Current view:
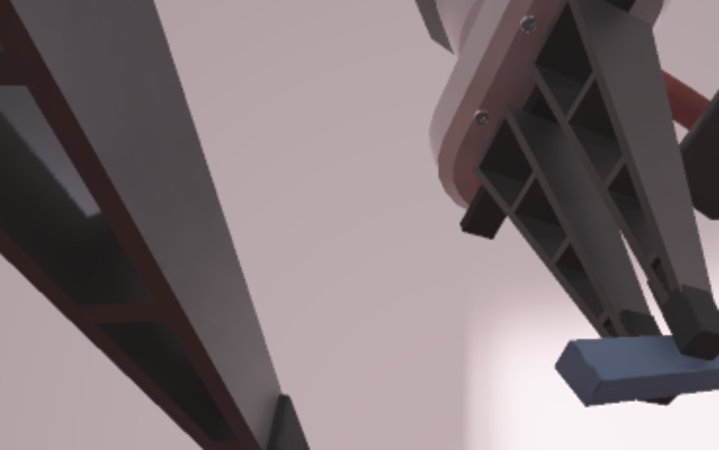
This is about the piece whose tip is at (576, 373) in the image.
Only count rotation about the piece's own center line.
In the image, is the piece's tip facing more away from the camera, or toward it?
toward

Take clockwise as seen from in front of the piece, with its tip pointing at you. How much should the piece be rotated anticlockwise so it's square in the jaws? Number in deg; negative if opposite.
-7.3

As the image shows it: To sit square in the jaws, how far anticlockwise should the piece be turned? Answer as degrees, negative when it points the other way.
-7.3

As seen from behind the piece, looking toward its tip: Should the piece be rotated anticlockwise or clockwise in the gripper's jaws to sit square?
anticlockwise
